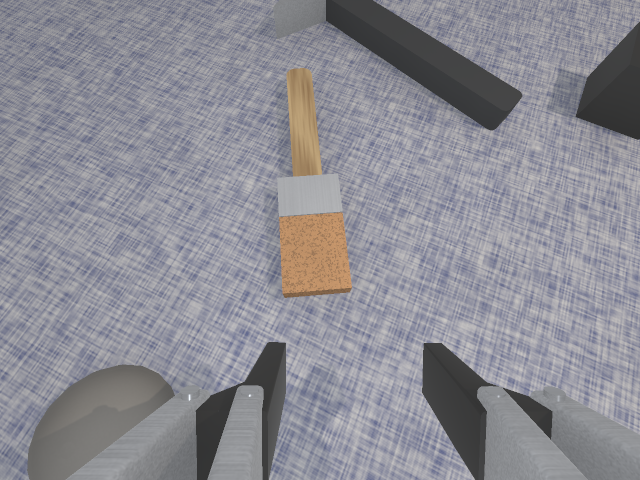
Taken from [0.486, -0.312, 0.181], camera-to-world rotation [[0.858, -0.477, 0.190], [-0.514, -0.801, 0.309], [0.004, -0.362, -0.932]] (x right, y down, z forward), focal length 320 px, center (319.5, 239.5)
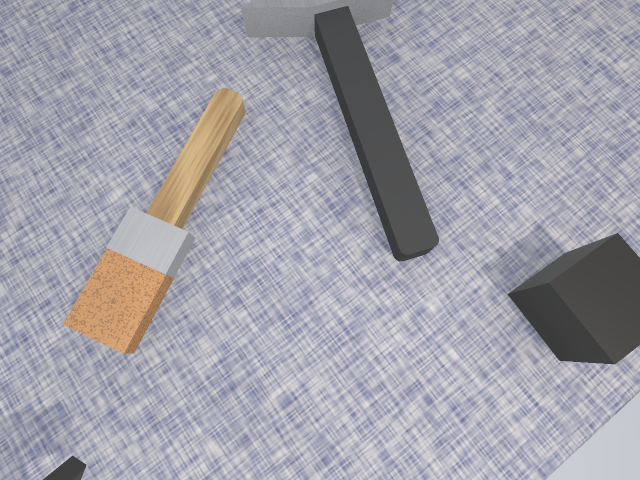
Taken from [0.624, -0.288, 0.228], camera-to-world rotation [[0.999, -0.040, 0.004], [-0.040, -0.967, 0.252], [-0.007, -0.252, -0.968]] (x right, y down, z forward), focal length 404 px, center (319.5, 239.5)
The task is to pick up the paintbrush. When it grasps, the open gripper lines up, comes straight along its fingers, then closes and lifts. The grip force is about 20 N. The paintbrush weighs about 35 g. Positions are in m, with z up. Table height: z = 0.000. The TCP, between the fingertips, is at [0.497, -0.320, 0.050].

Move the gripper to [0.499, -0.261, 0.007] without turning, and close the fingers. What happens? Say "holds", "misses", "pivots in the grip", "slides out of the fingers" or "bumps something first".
bumps something first
